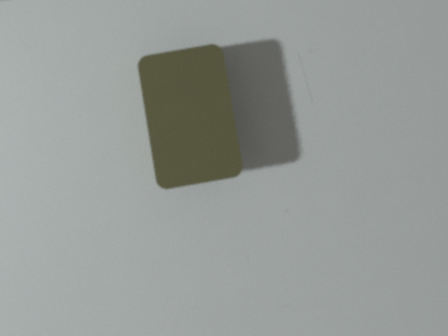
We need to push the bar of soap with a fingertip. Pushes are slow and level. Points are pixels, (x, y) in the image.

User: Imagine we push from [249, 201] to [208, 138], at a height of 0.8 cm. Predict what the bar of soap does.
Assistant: It slides along with almost no turn.

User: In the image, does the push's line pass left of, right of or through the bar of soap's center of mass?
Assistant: Through it

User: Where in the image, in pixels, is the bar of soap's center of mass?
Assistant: [191, 114]

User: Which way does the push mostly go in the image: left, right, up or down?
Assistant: up
